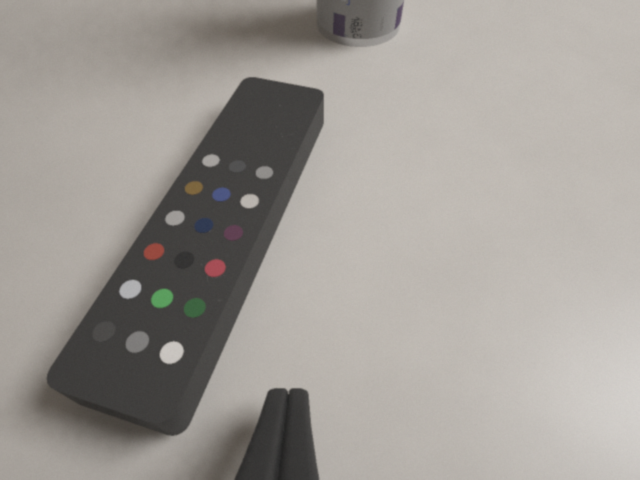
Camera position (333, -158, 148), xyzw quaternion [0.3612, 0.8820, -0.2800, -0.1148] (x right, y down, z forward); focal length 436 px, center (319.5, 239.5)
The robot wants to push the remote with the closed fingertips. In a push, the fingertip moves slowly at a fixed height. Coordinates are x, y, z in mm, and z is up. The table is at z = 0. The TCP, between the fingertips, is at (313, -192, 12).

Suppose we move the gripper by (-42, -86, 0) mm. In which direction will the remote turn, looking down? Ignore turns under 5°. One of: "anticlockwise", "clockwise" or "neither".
neither

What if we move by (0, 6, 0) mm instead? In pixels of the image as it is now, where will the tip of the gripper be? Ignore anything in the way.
(301, 409)
